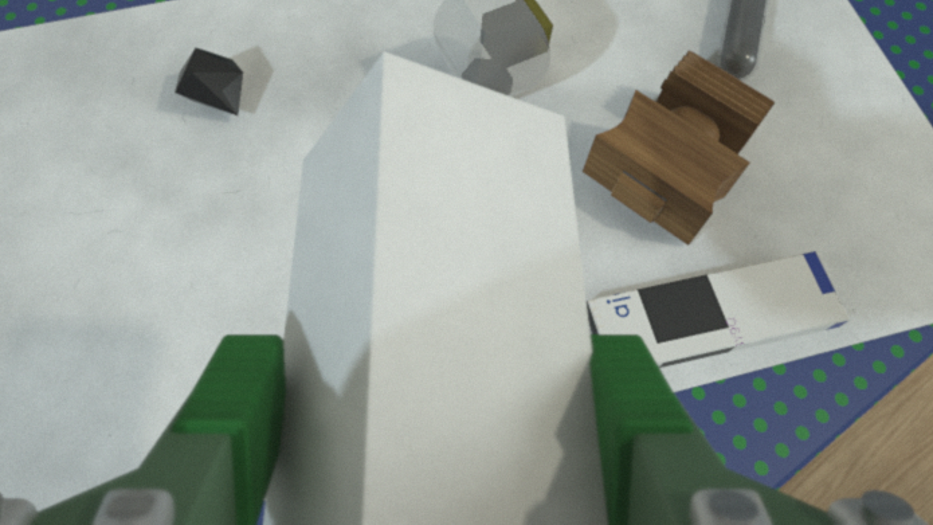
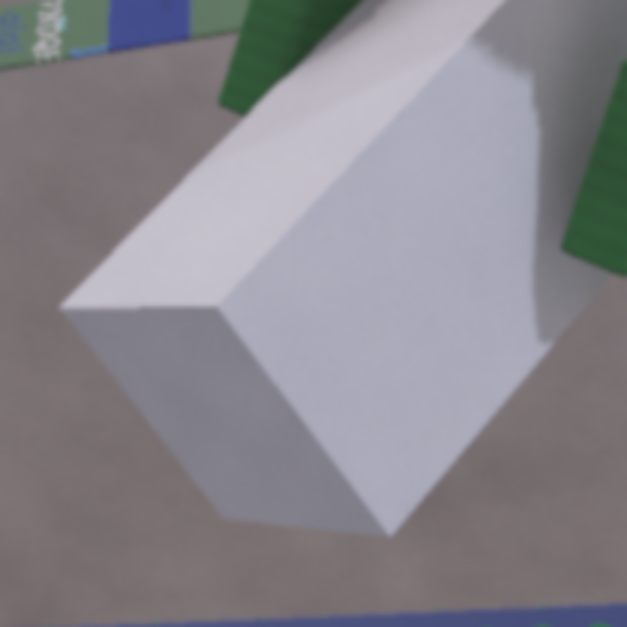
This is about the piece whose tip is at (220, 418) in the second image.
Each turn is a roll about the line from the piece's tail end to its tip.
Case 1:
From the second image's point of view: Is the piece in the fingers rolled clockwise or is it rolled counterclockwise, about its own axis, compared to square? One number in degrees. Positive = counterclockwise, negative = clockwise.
+29
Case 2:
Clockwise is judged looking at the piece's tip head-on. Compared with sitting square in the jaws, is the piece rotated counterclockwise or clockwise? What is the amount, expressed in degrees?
29° counterclockwise
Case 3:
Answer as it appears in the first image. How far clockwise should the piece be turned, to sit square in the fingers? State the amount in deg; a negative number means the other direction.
-29
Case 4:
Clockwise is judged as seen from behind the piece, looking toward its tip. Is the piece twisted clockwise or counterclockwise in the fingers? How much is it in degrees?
29° clockwise
